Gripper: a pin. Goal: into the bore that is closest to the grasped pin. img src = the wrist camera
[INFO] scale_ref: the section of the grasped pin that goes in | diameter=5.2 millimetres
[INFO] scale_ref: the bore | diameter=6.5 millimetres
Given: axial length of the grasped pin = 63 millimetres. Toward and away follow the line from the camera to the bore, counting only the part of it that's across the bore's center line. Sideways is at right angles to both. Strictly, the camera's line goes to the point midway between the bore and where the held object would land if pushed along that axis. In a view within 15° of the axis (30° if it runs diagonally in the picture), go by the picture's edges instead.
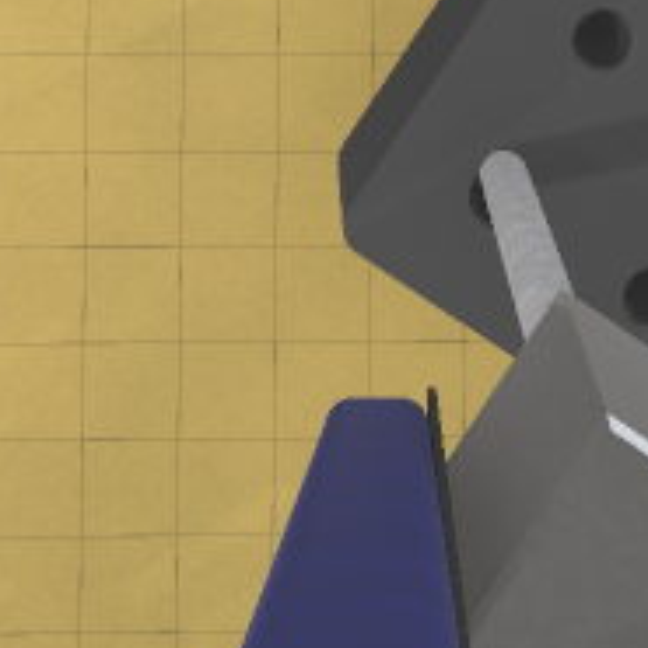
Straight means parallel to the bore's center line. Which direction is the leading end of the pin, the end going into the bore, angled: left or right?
right
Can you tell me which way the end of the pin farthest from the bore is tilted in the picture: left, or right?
Left
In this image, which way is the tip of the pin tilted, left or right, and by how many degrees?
Right, 2.0 degrees
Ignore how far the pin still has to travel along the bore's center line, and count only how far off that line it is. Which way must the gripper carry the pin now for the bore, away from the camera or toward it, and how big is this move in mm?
Away from the camera, 2.6 mm.
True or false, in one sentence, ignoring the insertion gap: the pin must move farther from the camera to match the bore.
True, it must move farther from the camera.
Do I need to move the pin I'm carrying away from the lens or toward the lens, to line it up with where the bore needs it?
I need to move it away from the lens.
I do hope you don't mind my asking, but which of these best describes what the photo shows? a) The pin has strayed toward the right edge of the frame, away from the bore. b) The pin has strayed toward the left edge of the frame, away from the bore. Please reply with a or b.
a
